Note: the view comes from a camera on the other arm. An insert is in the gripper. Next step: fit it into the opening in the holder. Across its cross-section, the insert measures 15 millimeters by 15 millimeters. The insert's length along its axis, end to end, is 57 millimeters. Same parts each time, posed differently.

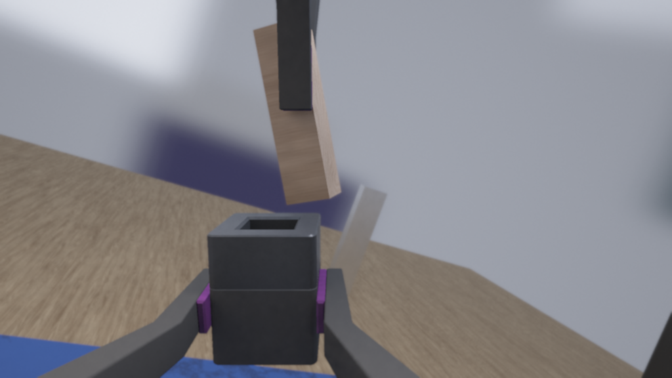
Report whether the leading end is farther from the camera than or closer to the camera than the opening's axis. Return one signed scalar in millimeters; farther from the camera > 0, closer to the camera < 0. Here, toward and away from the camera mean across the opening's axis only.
18
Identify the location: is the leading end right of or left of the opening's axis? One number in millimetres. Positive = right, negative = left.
14
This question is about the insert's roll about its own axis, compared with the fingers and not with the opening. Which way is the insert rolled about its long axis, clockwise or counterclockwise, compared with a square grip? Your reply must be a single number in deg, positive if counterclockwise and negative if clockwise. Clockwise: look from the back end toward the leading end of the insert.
-15
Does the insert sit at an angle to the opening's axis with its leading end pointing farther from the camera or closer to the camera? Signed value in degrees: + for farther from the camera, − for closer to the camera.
-4
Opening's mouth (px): (269, 222)
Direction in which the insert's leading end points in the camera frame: [0.18, 0.98, 0.09]

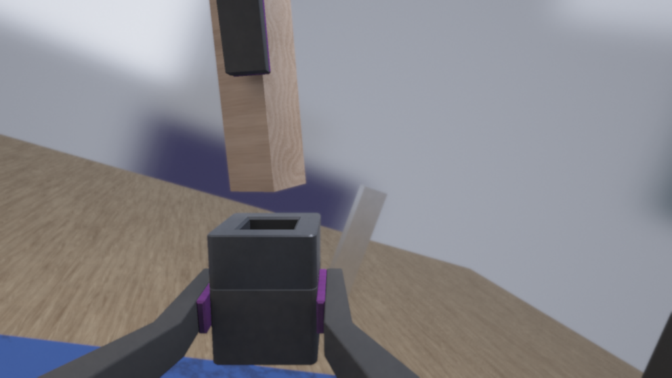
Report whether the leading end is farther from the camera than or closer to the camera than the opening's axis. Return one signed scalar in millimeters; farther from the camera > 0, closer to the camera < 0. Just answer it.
-3
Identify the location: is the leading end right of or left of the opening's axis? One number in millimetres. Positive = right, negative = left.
0
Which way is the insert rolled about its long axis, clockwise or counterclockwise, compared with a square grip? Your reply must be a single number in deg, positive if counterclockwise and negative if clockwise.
-29
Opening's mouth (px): (269, 222)
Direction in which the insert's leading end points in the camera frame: [0.07, 0.99, 0.14]
